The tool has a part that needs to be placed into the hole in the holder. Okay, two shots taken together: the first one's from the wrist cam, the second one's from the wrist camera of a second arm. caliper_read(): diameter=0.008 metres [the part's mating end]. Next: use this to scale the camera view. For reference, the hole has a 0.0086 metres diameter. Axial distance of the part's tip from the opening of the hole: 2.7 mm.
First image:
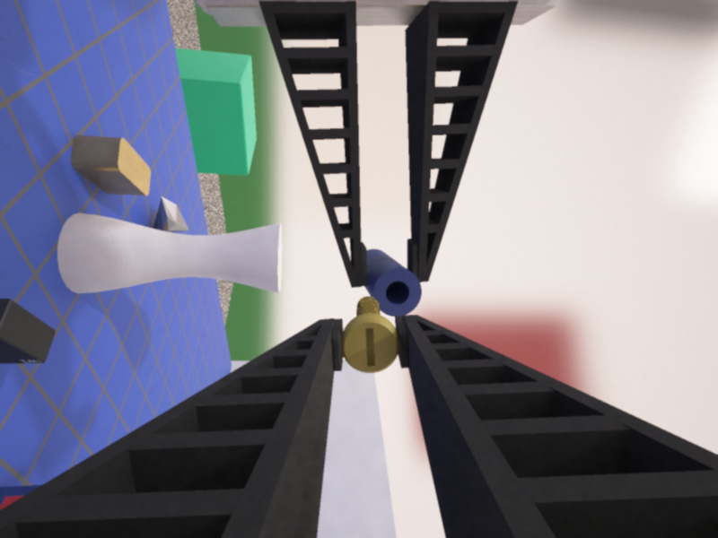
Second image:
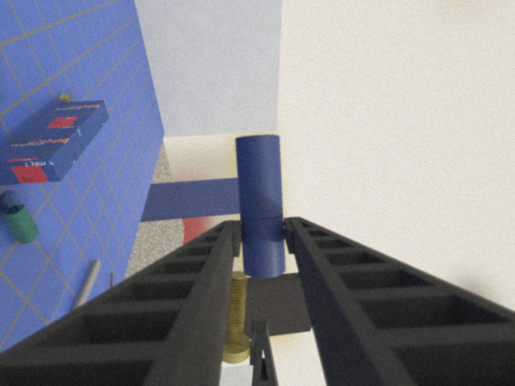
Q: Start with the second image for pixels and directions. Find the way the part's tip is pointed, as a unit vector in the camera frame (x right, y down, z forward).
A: [0.07, -0.99, -0.12]
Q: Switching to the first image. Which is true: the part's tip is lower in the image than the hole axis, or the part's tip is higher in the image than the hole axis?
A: Lower
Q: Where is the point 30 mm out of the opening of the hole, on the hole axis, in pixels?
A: [420, 318]
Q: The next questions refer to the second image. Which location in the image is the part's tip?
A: [238, 274]
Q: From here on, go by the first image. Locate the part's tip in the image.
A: [367, 306]
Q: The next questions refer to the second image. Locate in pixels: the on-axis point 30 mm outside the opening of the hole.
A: [268, 336]
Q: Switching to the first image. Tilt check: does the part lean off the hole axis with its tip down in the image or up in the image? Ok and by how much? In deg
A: Up, 1°
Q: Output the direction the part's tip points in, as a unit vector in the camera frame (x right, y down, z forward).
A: [0.00, -0.19, 0.98]
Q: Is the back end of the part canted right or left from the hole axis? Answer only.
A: Left
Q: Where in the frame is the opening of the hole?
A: [397, 292]
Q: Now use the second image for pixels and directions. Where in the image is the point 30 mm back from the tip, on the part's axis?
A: [234, 338]
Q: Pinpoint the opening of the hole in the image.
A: [264, 269]
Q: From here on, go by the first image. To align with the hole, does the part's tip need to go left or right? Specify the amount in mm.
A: Right, 11 mm
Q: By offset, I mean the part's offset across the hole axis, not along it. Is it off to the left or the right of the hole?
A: left
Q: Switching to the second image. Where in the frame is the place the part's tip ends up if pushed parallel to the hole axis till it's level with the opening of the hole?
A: [238, 268]
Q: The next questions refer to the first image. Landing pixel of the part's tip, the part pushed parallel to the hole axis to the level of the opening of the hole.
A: [366, 304]
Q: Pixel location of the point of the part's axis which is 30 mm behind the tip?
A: [369, 337]
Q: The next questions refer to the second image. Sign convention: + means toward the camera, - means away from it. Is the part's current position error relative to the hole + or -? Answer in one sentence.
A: The error is -.
